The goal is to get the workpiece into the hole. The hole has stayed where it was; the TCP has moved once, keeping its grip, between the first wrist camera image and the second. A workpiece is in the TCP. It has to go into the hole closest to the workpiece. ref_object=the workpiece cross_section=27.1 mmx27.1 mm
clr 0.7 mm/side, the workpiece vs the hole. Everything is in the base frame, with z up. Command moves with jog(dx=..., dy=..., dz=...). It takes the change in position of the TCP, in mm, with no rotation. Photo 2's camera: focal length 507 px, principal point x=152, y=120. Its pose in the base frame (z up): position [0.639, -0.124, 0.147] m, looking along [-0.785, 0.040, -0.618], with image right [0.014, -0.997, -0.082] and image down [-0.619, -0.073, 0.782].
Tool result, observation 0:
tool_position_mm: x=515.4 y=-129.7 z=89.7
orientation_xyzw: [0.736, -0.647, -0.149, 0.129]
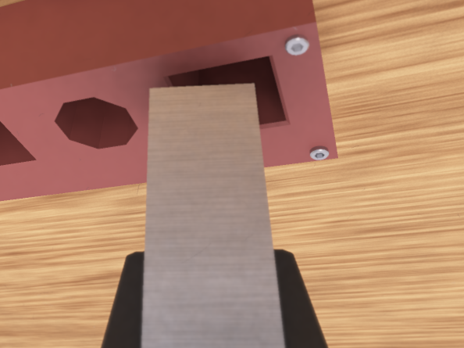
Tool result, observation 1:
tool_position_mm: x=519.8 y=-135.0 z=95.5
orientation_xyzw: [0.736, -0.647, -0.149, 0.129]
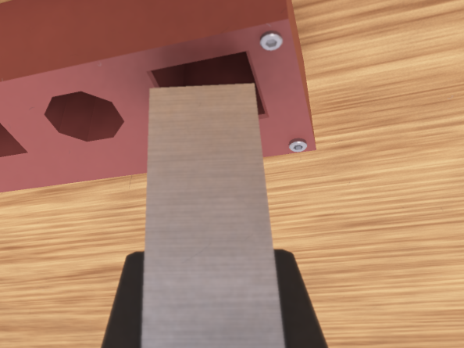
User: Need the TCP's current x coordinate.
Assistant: 519.8
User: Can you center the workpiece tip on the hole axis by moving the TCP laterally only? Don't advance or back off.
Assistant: jog(dx=-6.1, dy=-2.6, dz=0.0)
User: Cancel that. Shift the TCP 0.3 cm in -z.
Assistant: jog(dx=0.0, dy=0.0, dz=-3.0)
